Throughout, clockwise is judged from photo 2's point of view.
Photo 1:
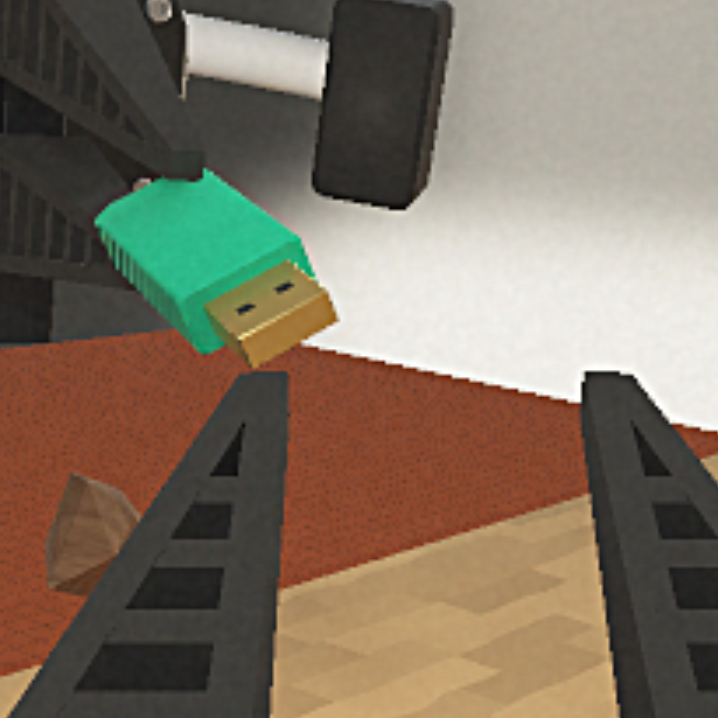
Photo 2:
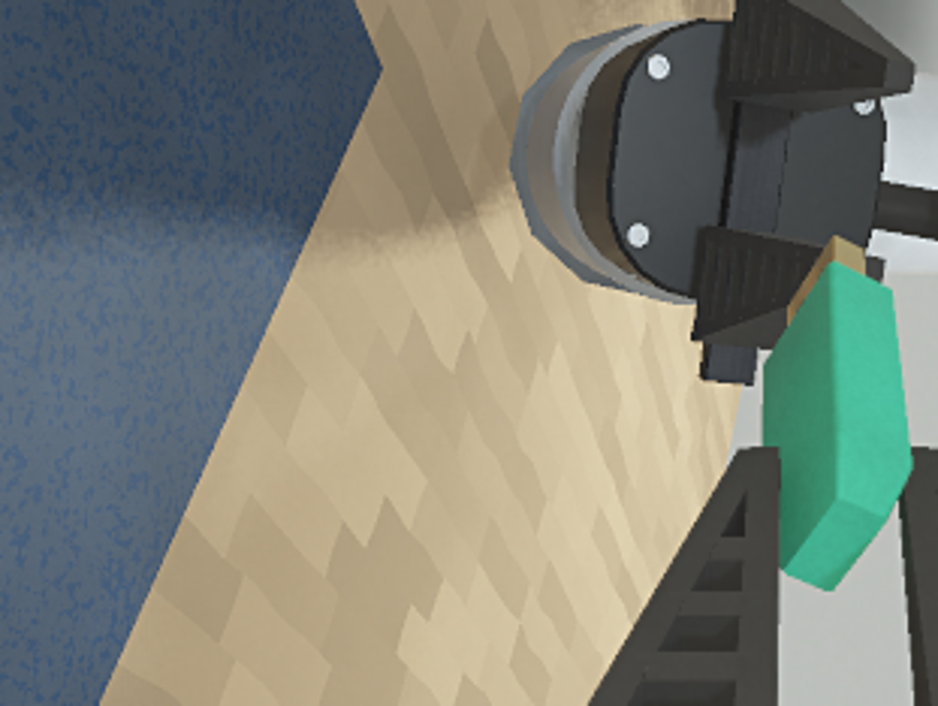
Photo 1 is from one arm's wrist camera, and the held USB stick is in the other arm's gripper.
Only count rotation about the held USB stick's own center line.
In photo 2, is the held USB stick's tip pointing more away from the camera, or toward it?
Away
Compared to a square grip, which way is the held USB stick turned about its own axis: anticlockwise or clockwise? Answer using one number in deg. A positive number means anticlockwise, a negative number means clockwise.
-29
